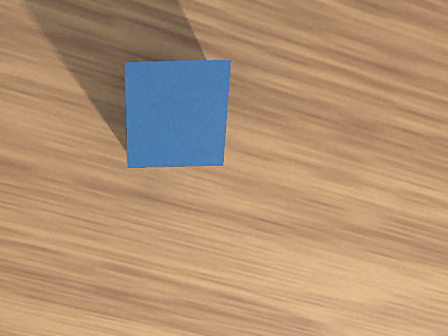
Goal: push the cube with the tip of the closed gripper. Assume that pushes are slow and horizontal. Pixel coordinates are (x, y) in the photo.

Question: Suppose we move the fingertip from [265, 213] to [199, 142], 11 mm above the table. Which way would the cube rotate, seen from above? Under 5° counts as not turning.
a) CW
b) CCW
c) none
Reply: c
